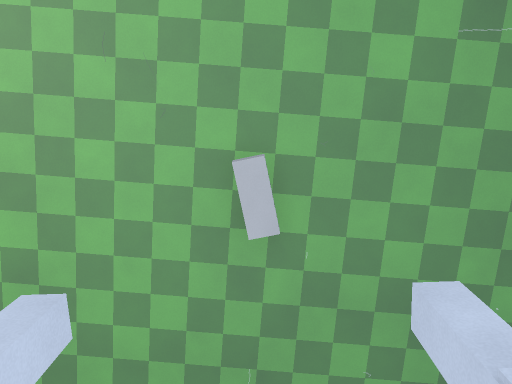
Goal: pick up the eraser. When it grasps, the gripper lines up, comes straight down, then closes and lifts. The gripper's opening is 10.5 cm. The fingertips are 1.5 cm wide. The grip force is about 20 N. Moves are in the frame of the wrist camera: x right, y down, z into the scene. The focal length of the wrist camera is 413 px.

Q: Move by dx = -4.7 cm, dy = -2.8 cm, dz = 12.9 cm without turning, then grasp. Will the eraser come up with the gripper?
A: No.

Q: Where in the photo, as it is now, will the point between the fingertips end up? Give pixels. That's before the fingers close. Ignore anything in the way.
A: (172, 205)

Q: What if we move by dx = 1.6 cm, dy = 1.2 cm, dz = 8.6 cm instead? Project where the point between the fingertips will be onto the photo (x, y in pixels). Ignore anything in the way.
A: (276, 285)

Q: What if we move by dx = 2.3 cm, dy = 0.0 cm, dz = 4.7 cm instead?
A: (297, 277)

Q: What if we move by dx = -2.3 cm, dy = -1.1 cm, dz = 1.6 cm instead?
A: (173, 265)

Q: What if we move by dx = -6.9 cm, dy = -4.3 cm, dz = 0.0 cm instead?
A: (14, 169)

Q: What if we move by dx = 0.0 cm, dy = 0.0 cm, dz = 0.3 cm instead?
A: (239, 306)

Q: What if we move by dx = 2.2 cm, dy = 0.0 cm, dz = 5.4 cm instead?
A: (293, 274)
